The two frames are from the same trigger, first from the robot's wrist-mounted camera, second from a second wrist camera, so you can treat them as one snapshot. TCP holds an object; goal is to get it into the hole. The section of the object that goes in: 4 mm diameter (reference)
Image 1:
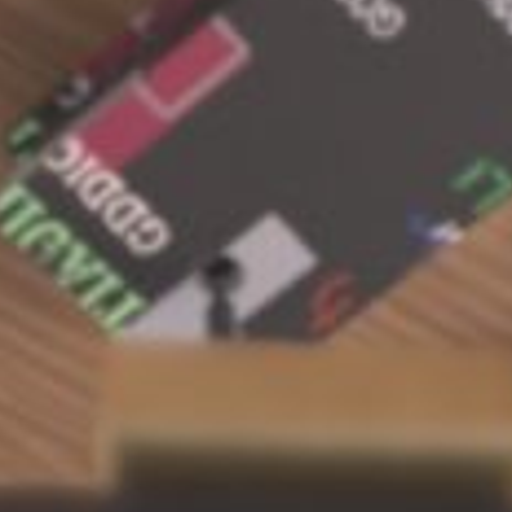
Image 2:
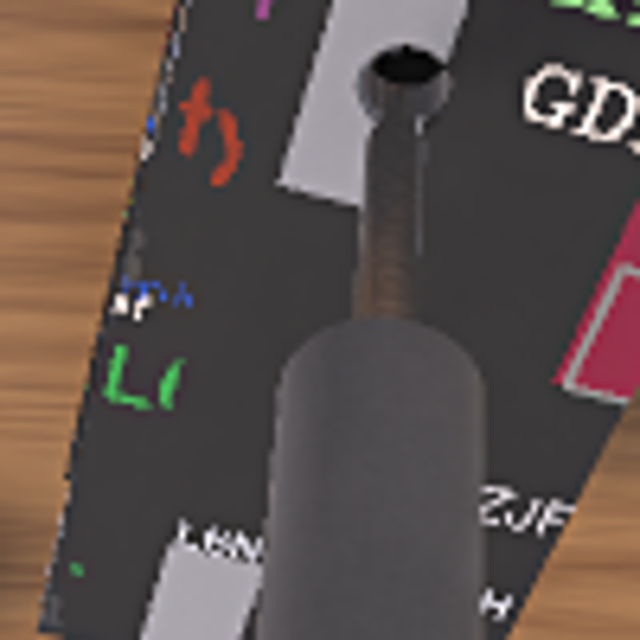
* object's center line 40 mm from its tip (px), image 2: (376, 507)
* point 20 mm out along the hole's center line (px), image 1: (223, 362)
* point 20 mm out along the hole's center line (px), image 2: (398, 271)
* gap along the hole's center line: 1.8 mm
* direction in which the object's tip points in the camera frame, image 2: [0.03, -0.78, 0.62]

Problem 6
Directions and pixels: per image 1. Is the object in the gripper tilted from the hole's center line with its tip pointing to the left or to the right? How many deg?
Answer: left, 0.1°
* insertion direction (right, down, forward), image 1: [-0.04, -0.33, 0.94]
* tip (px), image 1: (219, 289)
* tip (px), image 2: (397, 95)
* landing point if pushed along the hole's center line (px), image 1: (218, 282)

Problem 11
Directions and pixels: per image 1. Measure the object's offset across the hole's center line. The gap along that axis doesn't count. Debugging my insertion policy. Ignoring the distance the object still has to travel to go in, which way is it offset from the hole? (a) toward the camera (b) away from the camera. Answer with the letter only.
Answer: b

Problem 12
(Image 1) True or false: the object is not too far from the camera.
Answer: False
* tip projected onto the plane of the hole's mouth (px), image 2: (398, 80)
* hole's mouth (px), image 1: (217, 276)
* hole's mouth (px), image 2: (406, 88)
